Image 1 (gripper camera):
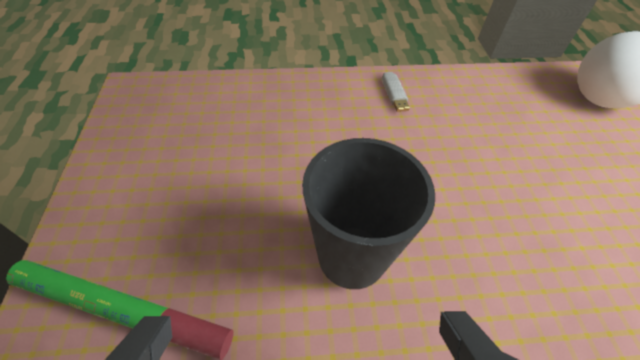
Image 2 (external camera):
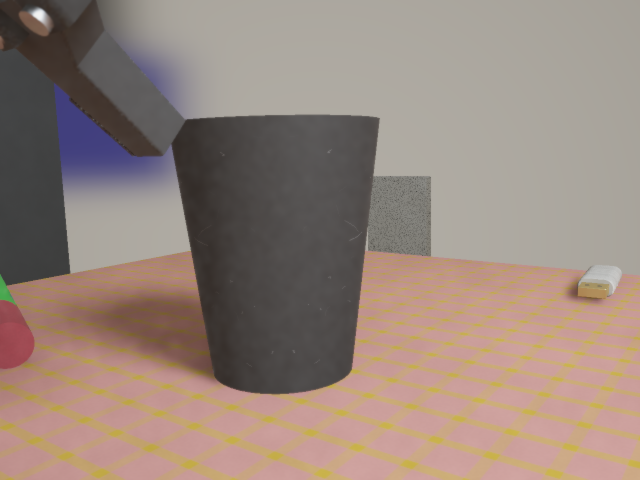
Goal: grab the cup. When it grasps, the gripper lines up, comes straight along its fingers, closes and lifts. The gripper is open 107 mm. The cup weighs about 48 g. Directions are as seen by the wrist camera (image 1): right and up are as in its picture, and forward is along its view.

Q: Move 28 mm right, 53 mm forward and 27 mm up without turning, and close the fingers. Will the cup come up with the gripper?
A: Yes

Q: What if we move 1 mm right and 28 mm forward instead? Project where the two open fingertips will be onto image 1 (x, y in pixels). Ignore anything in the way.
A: (198, 301) and (421, 298)

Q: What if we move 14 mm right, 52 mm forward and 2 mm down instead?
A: (237, 289) and (432, 286)

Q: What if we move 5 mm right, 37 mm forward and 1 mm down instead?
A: (213, 297) and (425, 294)
